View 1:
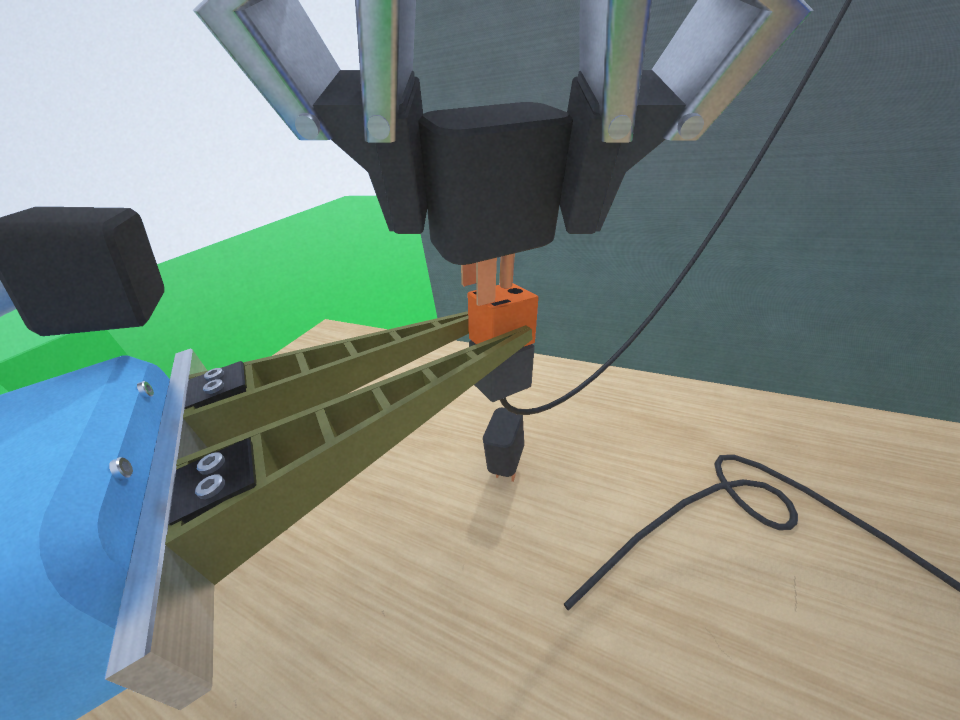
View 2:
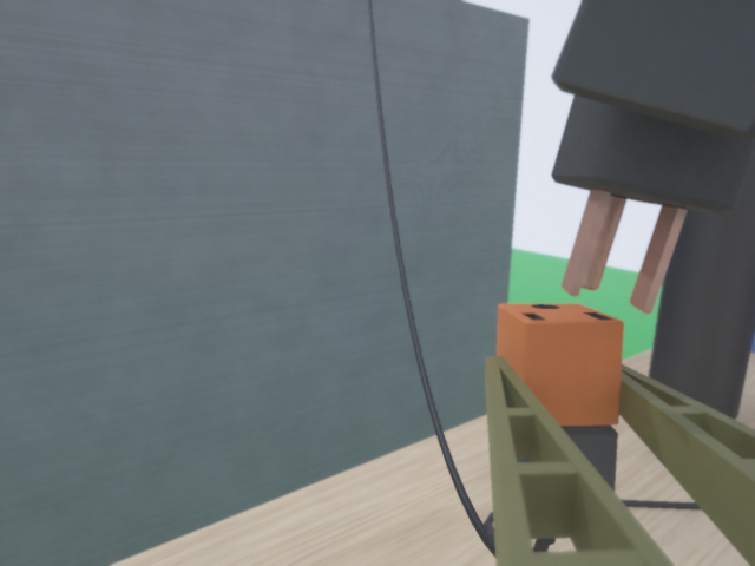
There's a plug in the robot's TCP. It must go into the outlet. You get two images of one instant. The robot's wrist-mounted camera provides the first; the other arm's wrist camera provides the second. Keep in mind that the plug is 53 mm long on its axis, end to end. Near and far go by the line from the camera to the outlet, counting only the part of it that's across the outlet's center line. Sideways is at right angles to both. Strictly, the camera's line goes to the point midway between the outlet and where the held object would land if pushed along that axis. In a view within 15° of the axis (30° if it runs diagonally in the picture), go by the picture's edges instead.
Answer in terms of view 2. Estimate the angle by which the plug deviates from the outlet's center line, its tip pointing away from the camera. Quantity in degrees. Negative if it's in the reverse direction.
1

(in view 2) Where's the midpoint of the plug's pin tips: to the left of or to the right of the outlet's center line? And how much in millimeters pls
right, 7.0 mm

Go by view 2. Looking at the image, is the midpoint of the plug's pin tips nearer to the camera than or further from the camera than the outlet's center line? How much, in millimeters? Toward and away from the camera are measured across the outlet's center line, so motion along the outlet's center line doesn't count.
nearer, 5.7 mm

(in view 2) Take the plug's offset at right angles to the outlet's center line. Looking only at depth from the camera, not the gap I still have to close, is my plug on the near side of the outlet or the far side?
It's on the near side.

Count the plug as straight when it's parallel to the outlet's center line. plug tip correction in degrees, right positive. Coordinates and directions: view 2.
14

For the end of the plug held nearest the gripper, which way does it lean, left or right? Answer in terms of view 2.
right

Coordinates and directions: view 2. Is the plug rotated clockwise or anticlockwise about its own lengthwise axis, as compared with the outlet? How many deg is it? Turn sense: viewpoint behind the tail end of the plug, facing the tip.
clockwise, 7°

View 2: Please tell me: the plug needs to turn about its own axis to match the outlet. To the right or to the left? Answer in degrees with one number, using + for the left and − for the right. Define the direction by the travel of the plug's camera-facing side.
-7
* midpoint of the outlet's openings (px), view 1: (502, 294)
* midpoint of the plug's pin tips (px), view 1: (491, 289)
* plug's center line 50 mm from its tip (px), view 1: (495, 127)
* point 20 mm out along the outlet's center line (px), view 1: (503, 240)
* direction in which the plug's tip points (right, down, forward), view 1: [0.00, 0.71, 0.70]
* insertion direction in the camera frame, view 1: [0.01, 0.86, 0.52]
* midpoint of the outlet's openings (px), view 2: (555, 311)
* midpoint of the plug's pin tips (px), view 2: (594, 294)
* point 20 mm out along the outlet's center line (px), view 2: (559, 212)
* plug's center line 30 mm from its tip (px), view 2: (646, 132)
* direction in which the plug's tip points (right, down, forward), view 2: [-0.22, 0.95, 0.21]
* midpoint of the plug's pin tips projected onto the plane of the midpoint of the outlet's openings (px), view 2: (593, 319)
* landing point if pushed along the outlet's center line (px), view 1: (490, 302)

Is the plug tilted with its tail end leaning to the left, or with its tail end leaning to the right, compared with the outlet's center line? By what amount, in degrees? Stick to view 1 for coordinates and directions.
right, 1°

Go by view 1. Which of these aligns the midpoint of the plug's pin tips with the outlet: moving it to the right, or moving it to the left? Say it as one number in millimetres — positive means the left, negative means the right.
-4.3

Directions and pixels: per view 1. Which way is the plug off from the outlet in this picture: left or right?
left
